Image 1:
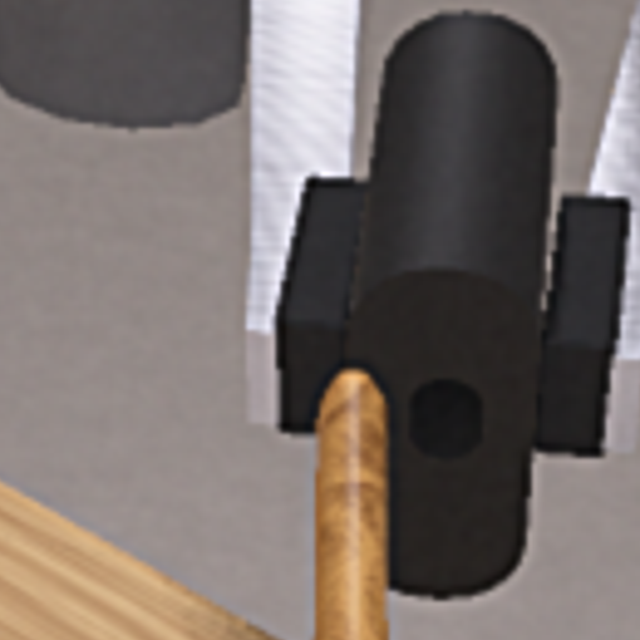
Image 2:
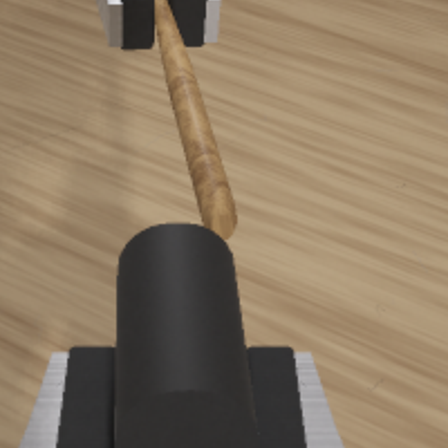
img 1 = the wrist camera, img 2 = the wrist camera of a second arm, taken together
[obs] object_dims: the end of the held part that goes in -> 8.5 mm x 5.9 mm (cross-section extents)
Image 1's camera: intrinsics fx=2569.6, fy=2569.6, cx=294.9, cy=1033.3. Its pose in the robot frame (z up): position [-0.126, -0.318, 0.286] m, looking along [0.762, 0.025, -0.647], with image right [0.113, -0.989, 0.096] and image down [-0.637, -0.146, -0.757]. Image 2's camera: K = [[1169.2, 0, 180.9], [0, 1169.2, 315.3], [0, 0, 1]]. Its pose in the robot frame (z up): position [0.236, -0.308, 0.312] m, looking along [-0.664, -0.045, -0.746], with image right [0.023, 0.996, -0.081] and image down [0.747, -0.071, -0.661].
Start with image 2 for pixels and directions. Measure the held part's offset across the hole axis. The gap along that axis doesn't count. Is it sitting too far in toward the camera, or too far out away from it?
Too far in toward the camera
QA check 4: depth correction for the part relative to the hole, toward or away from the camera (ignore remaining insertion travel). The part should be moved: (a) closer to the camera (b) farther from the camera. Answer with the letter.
b
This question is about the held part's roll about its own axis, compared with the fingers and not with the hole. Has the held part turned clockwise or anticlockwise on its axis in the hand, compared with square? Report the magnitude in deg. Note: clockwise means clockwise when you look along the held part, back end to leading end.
Clockwise, 10°
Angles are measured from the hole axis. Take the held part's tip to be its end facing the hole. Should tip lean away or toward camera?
toward
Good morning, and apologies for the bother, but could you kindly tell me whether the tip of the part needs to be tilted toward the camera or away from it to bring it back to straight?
Toward
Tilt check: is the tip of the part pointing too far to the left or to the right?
right
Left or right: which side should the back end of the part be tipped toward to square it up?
Right
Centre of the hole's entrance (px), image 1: x=445, y=420
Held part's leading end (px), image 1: x=350, y=392
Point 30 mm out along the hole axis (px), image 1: x=424, y=635
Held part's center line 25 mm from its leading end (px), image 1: x=350, y=573
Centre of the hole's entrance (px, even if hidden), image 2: x=173, y=317
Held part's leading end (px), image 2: x=222, y=227
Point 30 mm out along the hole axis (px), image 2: x=168, y=226
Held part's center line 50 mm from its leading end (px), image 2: x=185, y=95
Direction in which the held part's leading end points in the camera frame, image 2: [0.12, 0.59, -0.80]
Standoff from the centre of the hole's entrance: 10.0 mm
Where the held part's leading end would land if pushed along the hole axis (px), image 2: x=226, y=259
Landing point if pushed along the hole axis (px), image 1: x=360, y=324
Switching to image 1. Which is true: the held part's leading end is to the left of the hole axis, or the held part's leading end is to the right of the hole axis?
Left
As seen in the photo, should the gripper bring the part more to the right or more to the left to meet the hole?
It should bring it more to the right.
